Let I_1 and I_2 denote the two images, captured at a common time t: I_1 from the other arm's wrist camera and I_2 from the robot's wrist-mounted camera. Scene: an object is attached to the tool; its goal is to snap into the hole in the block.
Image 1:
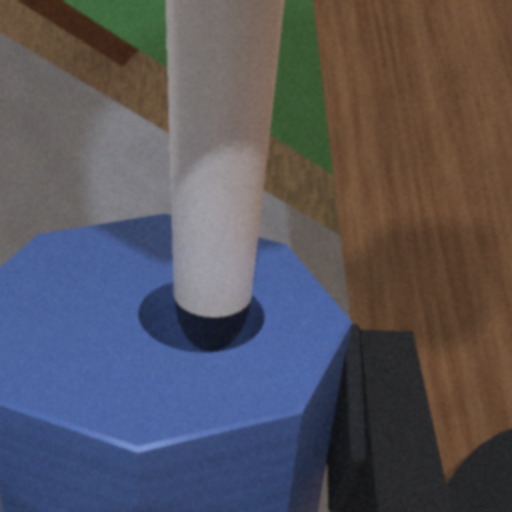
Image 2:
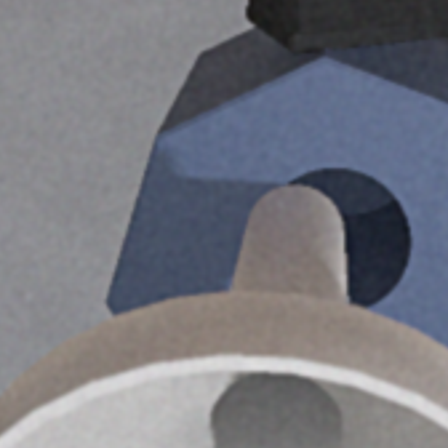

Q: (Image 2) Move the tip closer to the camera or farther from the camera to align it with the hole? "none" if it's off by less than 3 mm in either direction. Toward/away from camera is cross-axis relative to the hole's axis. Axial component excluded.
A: none
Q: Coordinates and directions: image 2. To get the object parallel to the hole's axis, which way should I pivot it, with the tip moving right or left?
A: right
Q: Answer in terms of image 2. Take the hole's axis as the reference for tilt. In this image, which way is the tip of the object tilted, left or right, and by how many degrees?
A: Left, 2.4 degrees
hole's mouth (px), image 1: [201, 313]
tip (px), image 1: [212, 292]
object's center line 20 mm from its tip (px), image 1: [218, 148]
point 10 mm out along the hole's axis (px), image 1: [204, 244]
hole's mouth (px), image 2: [336, 242]
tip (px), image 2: [295, 232]
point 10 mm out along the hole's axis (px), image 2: [331, 274]
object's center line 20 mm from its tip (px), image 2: [288, 301]
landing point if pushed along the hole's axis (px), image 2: [295, 231]
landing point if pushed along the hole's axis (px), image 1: [212, 295]
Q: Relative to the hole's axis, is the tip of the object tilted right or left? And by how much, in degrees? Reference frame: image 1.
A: 0.4° right
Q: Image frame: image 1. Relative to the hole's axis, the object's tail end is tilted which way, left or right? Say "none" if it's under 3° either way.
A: none
